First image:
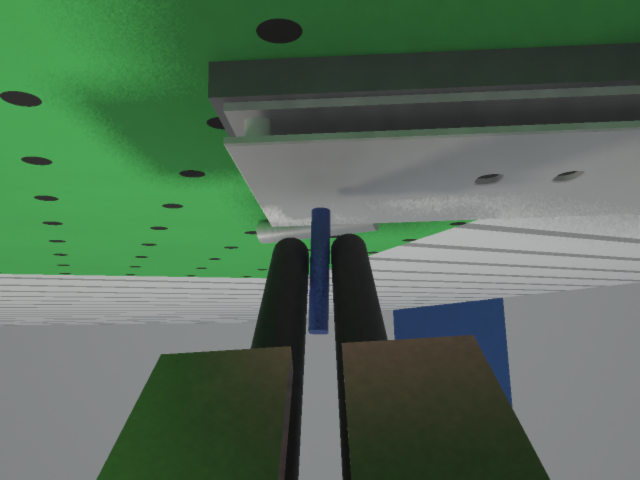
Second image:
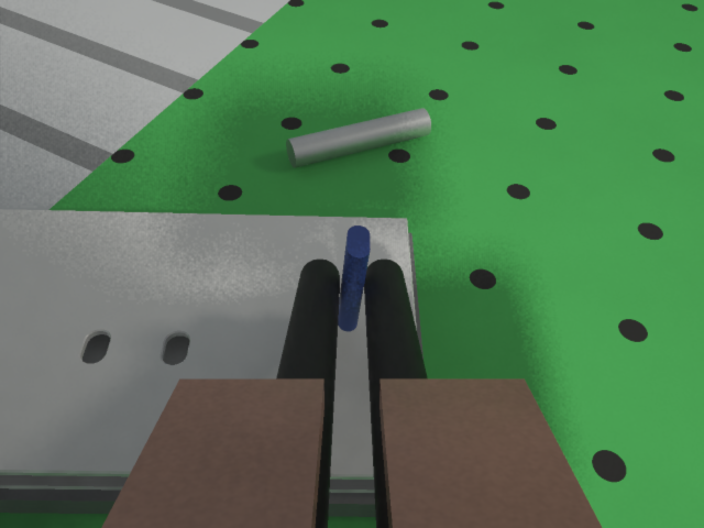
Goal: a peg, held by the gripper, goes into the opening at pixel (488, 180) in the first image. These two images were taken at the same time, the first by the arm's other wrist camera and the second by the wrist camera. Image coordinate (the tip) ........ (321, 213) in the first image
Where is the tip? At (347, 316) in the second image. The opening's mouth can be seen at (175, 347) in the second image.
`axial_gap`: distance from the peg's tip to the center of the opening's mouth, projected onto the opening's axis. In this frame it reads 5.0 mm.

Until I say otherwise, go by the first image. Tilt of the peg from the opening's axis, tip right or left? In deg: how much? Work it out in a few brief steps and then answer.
Tip at (321, 213)
20 mm back along its center line: (319, 294)
If it were straight, that would be at (323, 295)
The difference has a component of 2.7 px left
At about 4.23 px/mm, that's 2.7 / 4.23 = 0.6 mm
Its rear end leans asin(0.6 / 20) = 2° that way, so its tip points right
Answer: right, 2°

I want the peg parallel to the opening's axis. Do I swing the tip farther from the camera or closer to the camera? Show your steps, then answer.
If it were straight, the peg would be seen about 77° from end-on
It's seen about 70° from end-on
Its rear end leans 77 - 70 = 7° closer to the camera, so its tip points farther from the camera
Answer: closer

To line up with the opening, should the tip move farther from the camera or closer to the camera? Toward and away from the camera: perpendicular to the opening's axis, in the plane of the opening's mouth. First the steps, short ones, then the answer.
The first image: tip at (321, 213), opening at (488, 180)
The second image: tip at (347, 316), opening at (175, 347)
Let g be the gap along the axis, d the offset away from the first image's camera, and s the offset to the right in the first image
s ≈ -39.6 mm
In the first image it looks 3.6 mm out along the axis: 0.97 g + 0.26 d + 0.04 s = 3.6
In the second image it looks -5.5 mm out along the axis: 0.6 g + 0.77 d + 0.24 s = -5.5
Solving: g = 5.0 mm, d = 1.3 mm
Answer: closer

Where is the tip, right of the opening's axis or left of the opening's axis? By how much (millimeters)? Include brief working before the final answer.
Tip at (321, 213), opening at (488, 180)
Gap along the axis ≈ 5.0 mm
Pushed straight in, it lands at (320, 193)
Its miss has a component of 168.6 px left
Scale that way ≈ 4.26 px/mm
Offset = 168.6 / 4.26 = 39.6 mm
Answer: left, 39.6 mm
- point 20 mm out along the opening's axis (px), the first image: (496, 265)
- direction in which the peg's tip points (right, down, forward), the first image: [0.02, -0.96, 0.29]
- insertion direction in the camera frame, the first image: [-0.03, -0.98, 0.18]
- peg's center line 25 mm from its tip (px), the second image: (357, 252)
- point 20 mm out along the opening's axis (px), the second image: (158, 292)
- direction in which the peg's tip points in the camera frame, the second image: [-0.08, 0.57, 0.82]
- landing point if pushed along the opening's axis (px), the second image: (347, 329)
